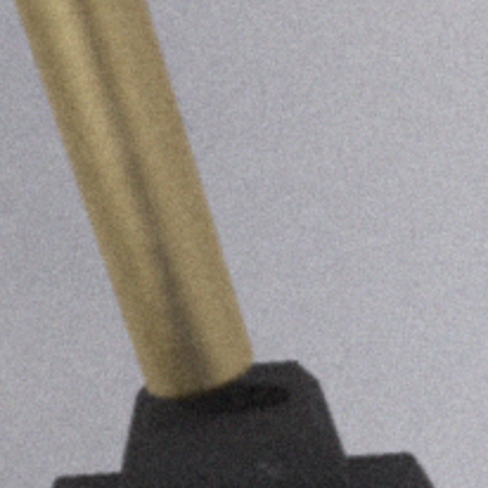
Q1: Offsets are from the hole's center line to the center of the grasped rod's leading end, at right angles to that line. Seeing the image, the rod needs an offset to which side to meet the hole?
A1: The right
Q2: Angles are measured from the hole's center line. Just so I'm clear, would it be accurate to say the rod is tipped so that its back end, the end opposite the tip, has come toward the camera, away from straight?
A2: Yes
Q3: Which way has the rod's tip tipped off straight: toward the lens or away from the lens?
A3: Away from the lens, by 6°.
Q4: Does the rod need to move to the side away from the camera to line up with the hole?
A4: Yes
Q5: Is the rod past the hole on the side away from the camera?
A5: No
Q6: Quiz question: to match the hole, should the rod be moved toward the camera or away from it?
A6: Away from it
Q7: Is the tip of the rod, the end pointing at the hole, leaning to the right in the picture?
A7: Yes
